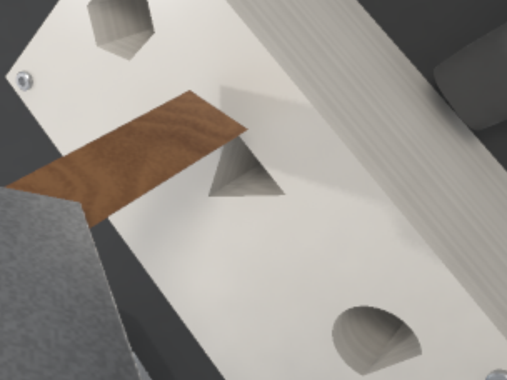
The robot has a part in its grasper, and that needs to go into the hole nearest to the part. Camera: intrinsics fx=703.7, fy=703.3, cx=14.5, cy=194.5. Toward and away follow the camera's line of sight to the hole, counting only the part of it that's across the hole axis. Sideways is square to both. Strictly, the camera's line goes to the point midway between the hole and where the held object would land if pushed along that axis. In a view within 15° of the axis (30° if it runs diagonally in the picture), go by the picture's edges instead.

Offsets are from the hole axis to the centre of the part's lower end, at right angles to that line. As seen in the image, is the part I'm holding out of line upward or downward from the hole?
upward
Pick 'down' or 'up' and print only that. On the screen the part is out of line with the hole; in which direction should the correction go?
down
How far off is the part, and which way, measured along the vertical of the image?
12 mm toward the top
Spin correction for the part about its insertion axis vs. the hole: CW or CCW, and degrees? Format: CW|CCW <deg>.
CW 21
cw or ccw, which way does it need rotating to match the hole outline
cw
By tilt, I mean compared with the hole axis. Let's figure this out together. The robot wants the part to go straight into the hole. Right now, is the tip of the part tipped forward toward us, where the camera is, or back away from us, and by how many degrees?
Forward toward us, 6 degrees.
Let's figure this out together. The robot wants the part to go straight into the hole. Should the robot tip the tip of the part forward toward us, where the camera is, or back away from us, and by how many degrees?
Back away from us, 6 degrees.
